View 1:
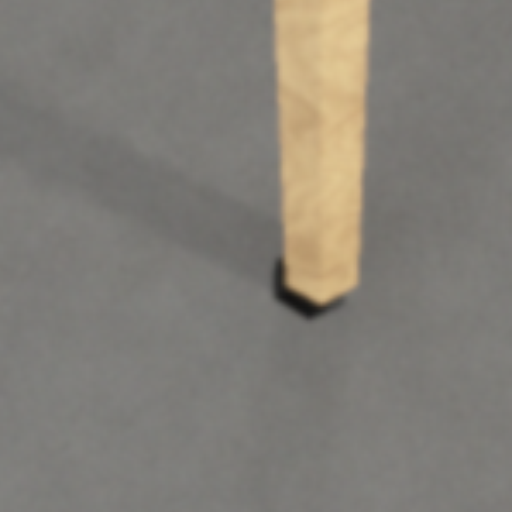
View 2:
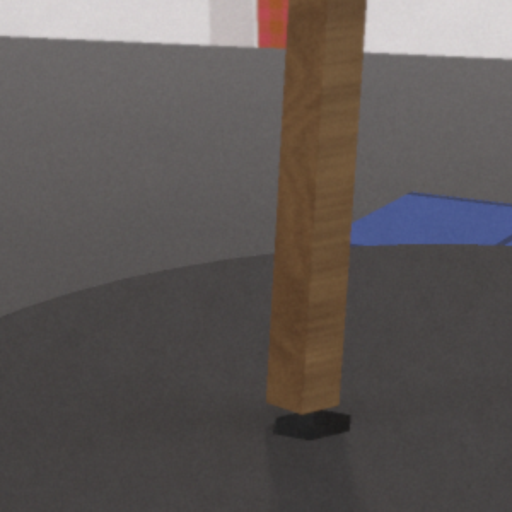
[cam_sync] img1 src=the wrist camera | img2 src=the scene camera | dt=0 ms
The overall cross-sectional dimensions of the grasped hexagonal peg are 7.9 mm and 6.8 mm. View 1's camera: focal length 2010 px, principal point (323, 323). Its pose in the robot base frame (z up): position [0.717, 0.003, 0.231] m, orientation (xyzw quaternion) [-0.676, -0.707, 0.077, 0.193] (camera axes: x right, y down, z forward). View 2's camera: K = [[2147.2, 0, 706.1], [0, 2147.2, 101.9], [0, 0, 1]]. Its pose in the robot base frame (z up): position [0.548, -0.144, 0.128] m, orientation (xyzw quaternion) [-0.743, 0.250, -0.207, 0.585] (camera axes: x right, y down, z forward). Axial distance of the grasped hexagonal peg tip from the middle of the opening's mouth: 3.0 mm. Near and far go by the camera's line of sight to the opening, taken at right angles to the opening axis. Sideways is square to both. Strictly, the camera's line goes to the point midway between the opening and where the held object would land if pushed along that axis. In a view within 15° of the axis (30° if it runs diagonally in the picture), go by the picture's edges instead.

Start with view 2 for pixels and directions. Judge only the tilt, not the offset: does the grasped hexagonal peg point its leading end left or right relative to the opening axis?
Left
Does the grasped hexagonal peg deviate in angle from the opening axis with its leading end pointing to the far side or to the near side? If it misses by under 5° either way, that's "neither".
Far side
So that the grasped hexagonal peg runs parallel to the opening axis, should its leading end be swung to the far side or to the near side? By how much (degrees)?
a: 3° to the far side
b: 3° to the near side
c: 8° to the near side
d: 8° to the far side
c
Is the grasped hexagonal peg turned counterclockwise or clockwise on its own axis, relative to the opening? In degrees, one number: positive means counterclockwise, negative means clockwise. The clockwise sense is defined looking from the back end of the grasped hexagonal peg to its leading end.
+1
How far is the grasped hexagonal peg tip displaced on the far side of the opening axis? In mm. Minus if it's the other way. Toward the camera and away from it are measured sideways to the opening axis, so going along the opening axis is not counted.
0
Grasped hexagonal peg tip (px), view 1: (321, 266)
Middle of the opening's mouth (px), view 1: (309, 282)
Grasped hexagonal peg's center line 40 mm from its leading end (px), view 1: (321, 65)
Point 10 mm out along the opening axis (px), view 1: (326, 241)
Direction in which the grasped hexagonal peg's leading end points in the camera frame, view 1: [0.00, 0.37, 0.93]
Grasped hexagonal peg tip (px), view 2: (303, 393)
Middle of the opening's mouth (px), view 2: (312, 424)
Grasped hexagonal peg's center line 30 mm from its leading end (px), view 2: (321, 103)
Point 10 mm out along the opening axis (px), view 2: (309, 325)
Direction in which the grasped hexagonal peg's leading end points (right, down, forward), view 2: [-0.12, 0.93, 0.35]
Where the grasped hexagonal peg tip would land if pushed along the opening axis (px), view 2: (304, 423)
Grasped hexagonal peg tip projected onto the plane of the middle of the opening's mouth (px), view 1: (316, 278)
